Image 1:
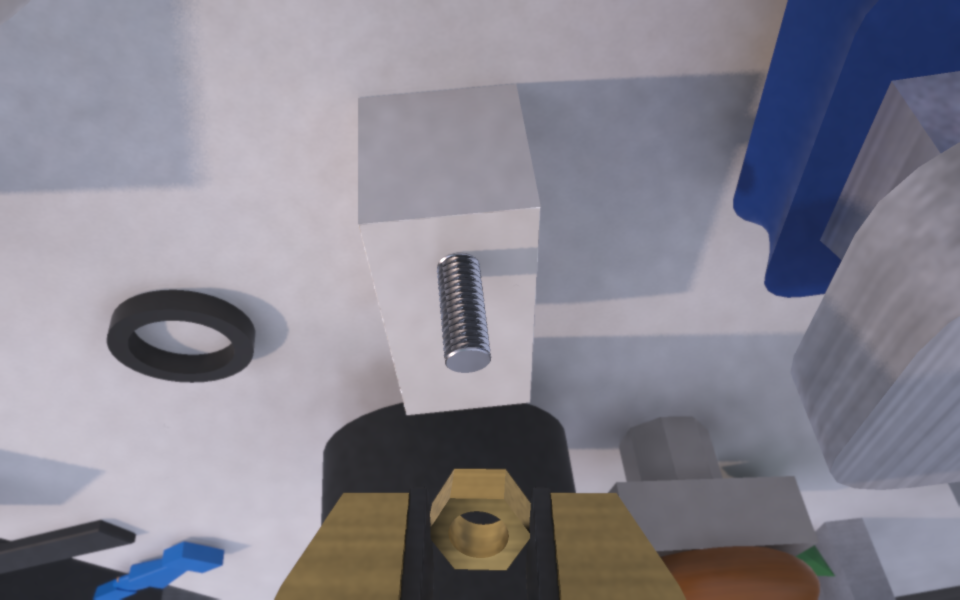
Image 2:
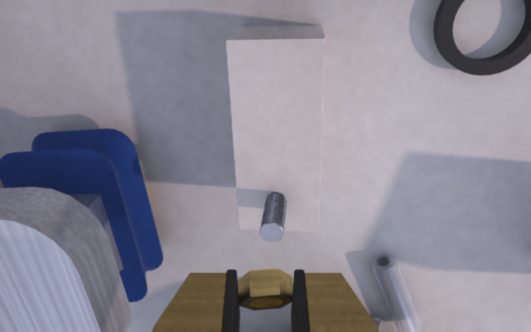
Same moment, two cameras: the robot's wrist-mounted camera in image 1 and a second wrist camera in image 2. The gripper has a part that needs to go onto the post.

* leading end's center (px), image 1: (481, 502)
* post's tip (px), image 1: (468, 361)
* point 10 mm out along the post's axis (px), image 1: (475, 436)
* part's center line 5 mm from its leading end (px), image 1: (478, 534)
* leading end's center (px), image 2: (264, 277)
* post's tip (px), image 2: (271, 232)
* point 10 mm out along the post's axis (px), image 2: (267, 259)
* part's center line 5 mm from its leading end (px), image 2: (266, 302)
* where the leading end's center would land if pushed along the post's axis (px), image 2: (271, 227)
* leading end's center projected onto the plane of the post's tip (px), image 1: (468, 367)
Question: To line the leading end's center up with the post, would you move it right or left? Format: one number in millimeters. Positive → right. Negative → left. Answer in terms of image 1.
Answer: 0.1
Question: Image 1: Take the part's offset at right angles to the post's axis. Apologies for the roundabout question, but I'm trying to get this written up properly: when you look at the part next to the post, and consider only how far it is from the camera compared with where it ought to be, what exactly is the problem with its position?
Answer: It's too far from the camera
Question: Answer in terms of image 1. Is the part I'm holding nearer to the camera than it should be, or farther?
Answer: It's farther than it should be.
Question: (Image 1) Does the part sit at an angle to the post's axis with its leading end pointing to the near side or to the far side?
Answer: far side
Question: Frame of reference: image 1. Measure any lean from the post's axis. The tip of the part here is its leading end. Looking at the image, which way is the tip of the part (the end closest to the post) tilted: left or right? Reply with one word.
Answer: right
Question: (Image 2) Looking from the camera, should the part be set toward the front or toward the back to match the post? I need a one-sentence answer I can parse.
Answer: It should be set toward the back.
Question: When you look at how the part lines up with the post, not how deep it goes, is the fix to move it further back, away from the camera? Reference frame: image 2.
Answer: Yes
